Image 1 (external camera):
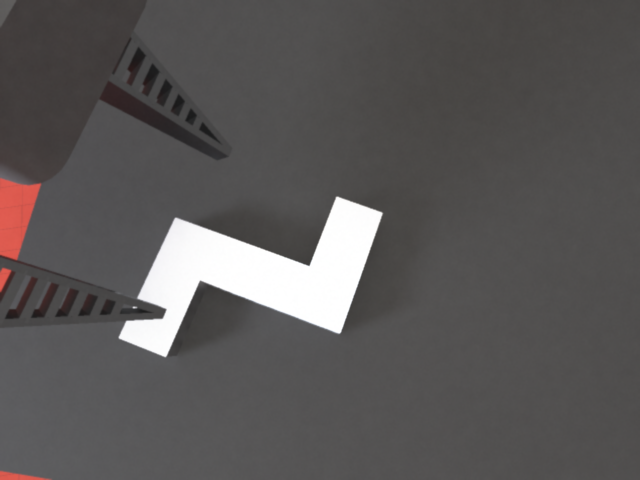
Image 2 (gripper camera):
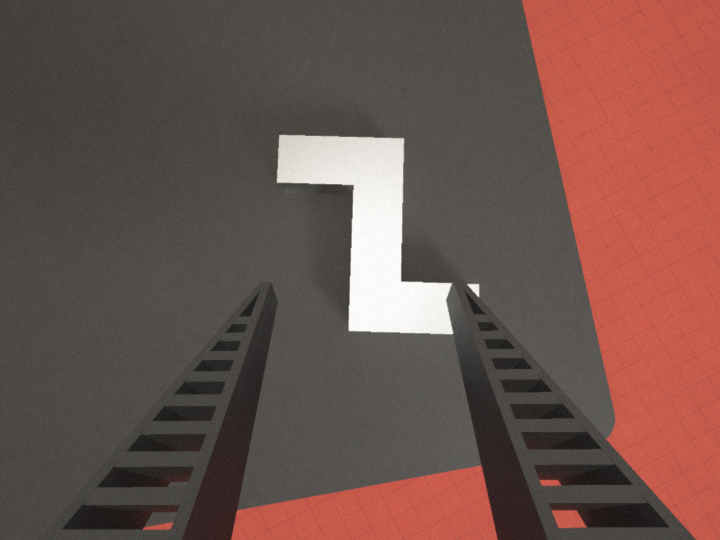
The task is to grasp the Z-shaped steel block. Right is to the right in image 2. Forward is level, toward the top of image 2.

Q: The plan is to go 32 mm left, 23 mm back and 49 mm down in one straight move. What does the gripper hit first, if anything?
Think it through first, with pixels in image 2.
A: Path of the gripper's tip: [361, 291] to [308, 328]
Height above the table: 39 mm to -10 mm
After 24 mm, a finger hits the Z-shaped steel block at [411, 315].
Answer: The Z-shaped steel block
